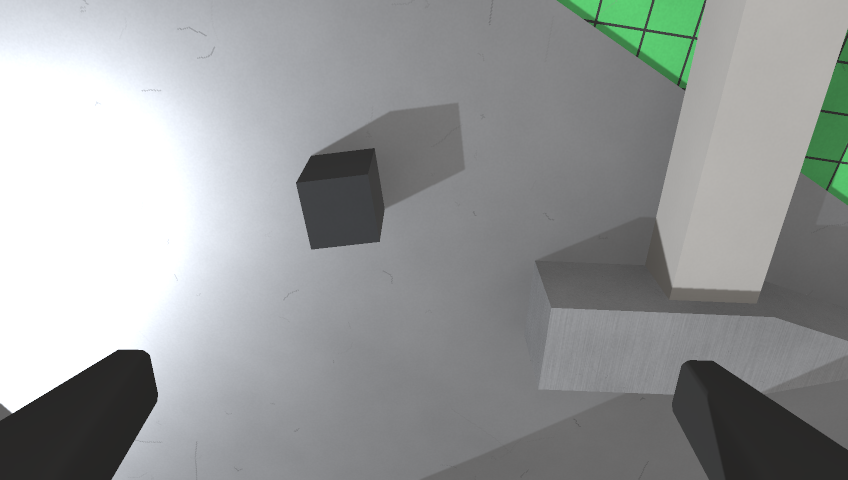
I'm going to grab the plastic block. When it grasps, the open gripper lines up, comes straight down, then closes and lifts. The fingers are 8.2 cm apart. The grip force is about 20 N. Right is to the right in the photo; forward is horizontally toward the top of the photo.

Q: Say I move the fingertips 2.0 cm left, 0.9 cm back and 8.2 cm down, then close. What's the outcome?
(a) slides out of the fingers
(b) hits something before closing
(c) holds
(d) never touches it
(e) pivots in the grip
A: d

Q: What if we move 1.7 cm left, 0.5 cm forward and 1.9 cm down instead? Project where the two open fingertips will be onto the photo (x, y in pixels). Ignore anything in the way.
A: (99, 284) and (551, 293)

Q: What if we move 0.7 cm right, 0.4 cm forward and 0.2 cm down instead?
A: (200, 347) and (719, 357)

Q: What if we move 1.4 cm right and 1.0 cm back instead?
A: (254, 426) and (753, 435)

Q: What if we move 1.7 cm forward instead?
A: (131, 278) and (698, 289)

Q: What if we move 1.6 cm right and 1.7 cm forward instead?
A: (243, 282) and (807, 293)

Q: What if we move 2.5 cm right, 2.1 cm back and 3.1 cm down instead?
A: (345, 363) and (720, 370)

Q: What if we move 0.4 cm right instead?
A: (182, 375) and (704, 384)
